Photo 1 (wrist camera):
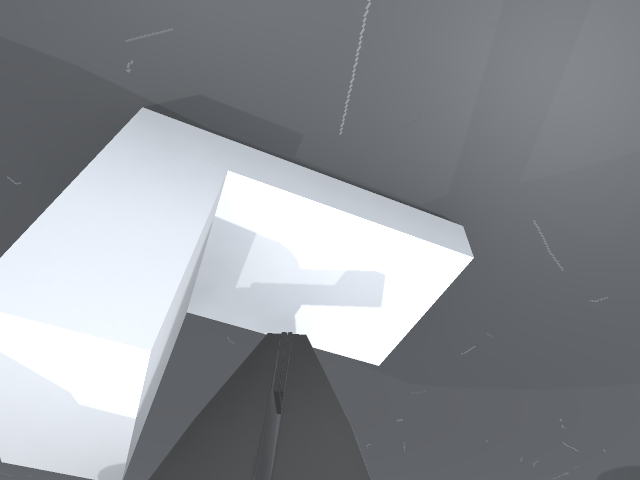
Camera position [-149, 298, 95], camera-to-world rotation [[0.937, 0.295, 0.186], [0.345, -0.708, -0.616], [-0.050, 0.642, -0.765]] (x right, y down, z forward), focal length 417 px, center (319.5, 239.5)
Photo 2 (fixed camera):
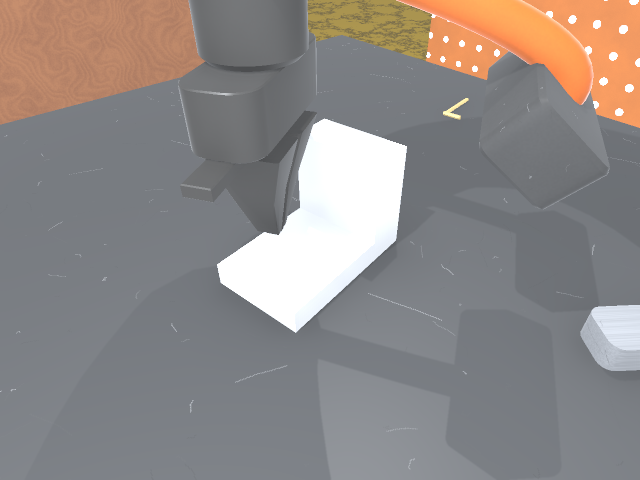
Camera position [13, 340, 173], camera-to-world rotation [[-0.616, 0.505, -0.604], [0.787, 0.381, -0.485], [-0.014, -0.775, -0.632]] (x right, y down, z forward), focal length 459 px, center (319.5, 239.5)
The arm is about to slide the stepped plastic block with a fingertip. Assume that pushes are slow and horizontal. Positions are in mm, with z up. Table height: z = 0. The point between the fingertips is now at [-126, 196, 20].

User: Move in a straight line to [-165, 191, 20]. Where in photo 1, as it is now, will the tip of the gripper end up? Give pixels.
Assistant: [153, 319]

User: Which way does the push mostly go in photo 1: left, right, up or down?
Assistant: left

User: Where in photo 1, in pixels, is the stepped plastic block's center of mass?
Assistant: [212, 279]

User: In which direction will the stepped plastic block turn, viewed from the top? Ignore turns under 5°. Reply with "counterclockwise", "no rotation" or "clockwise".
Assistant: clockwise

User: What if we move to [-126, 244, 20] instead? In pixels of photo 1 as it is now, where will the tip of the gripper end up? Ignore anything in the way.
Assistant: [351, 226]

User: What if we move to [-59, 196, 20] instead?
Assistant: [482, 395]

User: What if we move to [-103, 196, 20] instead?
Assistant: [359, 362]
